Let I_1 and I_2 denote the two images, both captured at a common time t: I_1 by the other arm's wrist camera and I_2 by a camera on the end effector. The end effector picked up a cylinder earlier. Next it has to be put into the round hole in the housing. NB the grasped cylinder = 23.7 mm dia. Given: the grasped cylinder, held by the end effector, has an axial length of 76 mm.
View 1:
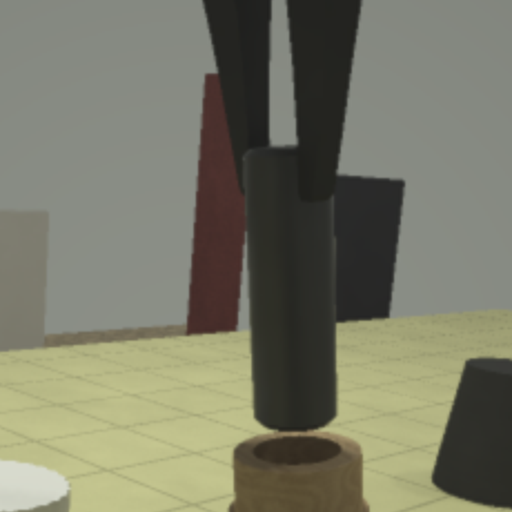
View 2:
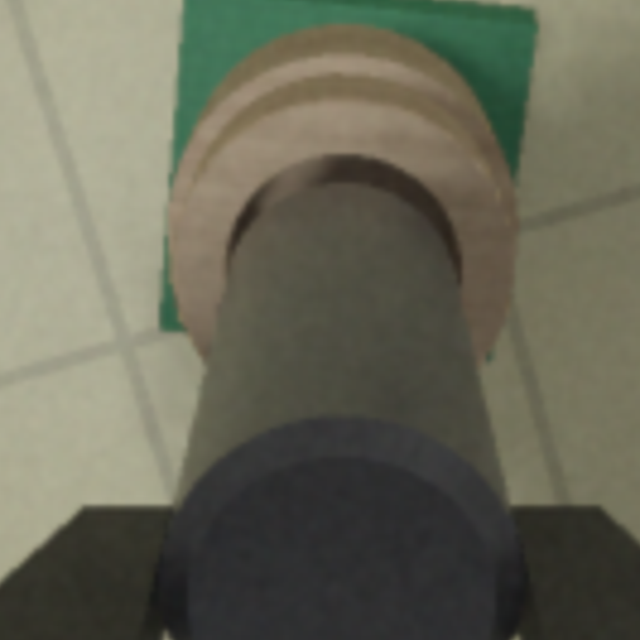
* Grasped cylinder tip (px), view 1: (295, 421)
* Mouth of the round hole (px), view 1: (296, 449)
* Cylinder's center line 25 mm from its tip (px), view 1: (292, 335)
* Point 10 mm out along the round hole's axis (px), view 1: (295, 416)
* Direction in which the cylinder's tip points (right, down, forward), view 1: [0.05, 0.96, 0.27]
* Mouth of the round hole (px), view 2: (343, 271)
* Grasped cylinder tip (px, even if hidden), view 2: (341, 292)
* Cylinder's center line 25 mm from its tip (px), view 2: (341, 364)
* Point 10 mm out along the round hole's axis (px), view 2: (343, 296)
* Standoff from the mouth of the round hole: 8.4 mm
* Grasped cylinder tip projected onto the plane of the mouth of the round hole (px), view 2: (341, 272)
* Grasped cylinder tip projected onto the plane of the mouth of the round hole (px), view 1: (296, 449)
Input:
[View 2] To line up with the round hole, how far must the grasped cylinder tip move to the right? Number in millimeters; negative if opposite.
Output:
0.2
